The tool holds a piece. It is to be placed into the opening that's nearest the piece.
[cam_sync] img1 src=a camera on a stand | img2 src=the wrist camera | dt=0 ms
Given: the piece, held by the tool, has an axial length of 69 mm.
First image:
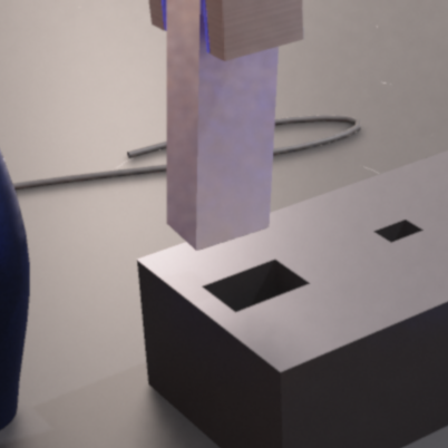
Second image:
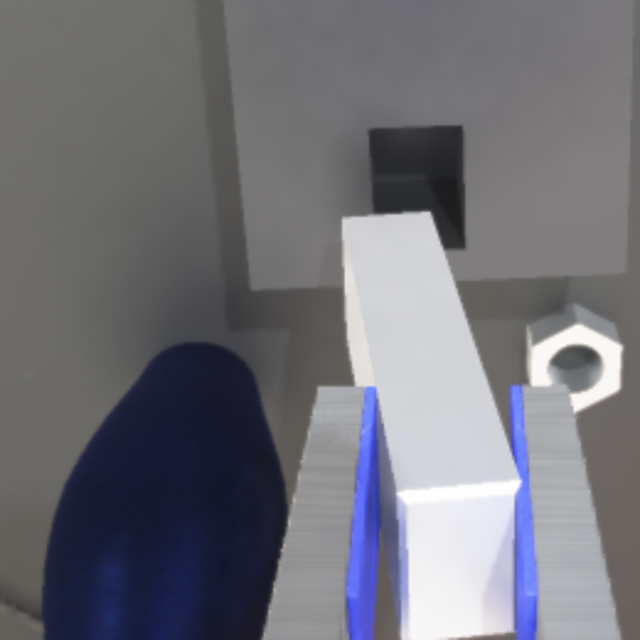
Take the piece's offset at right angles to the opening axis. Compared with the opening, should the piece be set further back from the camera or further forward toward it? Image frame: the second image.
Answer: Further forward

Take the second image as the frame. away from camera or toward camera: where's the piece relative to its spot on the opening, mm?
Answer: away from camera, 6.2 mm

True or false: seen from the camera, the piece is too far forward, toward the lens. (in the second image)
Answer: False

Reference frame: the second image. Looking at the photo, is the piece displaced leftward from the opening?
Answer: Yes

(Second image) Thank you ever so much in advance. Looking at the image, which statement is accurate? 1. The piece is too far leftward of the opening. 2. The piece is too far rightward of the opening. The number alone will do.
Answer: 1

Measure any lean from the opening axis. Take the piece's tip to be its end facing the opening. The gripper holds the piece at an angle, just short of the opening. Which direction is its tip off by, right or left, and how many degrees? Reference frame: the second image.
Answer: Left, 6 degrees
